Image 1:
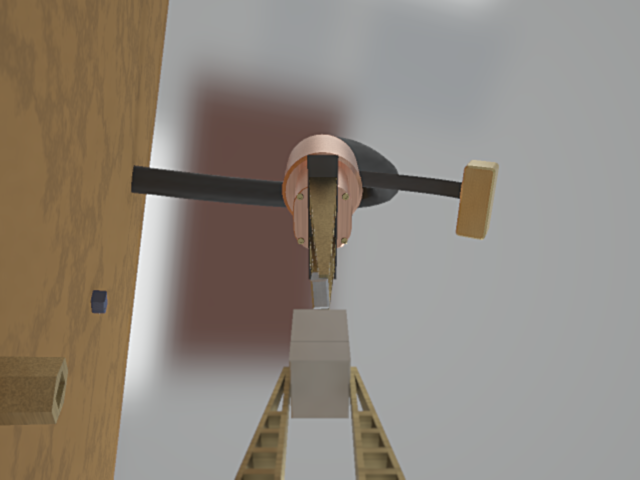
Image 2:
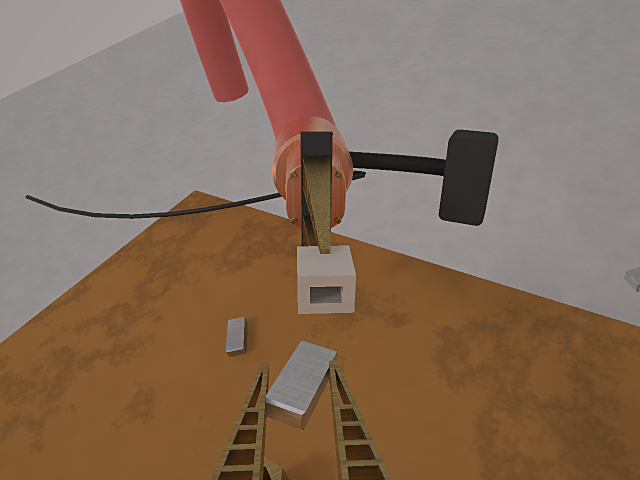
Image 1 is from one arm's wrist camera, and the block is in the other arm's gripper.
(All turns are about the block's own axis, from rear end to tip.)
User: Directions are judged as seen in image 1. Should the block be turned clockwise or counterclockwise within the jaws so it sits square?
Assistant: Clockwise
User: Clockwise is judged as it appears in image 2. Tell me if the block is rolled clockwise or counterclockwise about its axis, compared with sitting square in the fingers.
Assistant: Clockwise
